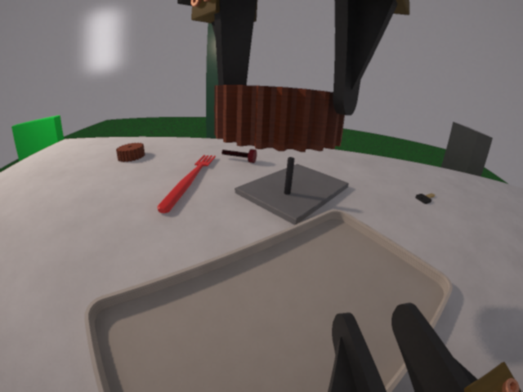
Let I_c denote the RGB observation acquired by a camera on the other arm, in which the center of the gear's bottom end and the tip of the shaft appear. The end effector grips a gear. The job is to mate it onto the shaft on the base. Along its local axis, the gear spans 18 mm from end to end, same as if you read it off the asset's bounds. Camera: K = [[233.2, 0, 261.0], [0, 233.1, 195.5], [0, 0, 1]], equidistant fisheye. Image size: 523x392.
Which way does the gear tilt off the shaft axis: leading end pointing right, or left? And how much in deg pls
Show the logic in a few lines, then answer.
Leading end at (278, 134)
10 mm back along its center line: (279, 107)
If it were straight, that would be at (280, 108)
The difference has a component of 0.4 px left
At about 2.79 px/mm, that's 0.4 / 2.79 = 0.1 mm
Its upper end leans asin(0.1 / 10) = 1° that way, so its leading end points right
=> 1 degree right

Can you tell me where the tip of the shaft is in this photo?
(291, 157)

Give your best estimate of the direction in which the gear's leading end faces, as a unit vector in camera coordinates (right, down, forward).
[-0.04, 0.89, 0.45]

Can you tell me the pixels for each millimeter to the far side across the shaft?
0.3

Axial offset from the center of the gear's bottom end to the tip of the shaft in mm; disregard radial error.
49.6 mm

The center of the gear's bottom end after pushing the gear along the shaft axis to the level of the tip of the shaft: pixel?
(269, 240)
